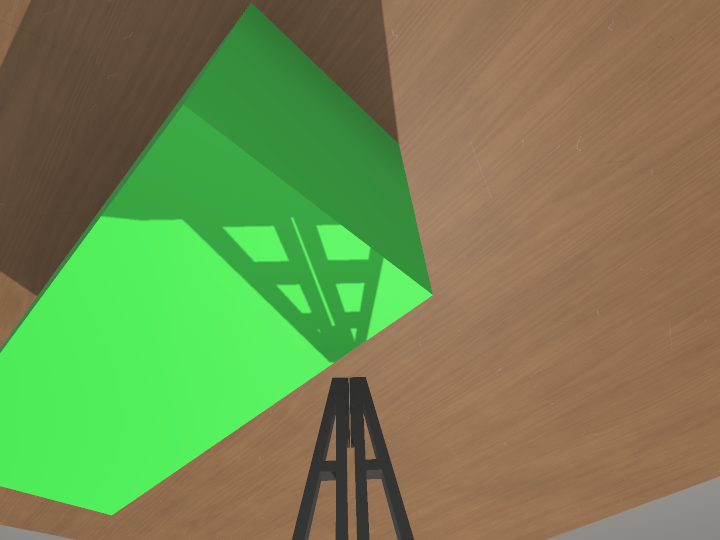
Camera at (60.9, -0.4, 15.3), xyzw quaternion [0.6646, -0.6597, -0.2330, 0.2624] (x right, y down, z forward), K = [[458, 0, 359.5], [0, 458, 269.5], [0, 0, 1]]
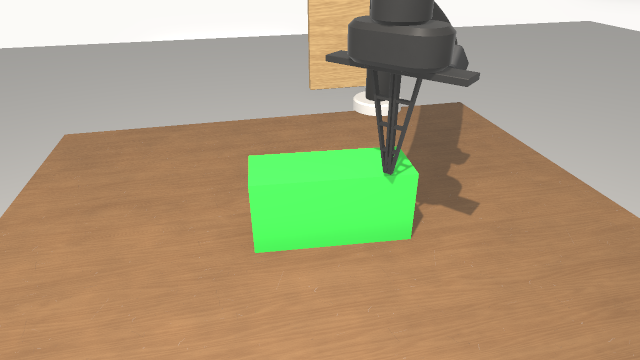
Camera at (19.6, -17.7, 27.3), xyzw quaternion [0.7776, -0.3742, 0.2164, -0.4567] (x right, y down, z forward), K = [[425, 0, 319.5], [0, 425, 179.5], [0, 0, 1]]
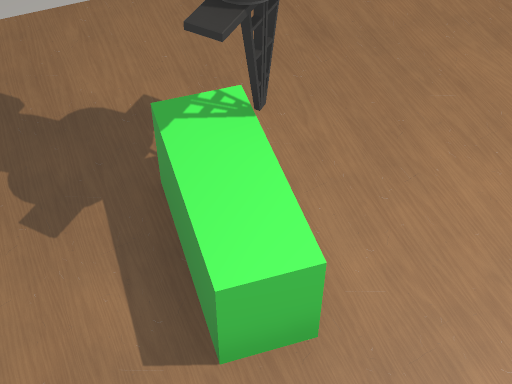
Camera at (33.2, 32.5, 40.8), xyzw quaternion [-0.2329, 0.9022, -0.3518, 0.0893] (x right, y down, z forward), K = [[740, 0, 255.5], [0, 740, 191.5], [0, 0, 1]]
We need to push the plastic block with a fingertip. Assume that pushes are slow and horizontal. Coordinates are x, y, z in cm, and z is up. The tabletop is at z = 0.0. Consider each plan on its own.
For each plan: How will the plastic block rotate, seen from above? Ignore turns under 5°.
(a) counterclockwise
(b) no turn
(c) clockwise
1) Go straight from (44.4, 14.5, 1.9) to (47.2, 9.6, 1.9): b
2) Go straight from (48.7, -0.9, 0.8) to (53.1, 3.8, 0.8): a
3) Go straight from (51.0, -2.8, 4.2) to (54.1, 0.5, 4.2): a
